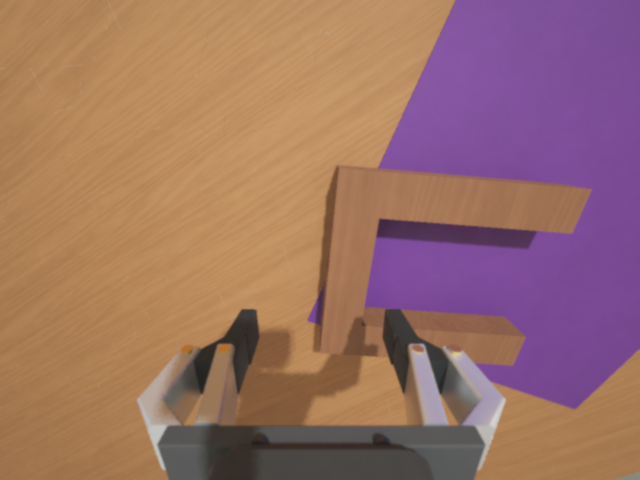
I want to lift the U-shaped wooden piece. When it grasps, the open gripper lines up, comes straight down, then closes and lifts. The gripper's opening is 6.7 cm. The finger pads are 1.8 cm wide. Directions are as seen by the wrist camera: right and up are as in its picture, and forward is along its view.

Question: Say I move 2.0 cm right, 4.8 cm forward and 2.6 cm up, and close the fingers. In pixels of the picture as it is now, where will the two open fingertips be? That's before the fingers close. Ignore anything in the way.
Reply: (302, 266) and (395, 266)

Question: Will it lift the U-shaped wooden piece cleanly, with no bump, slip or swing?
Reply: Yes.
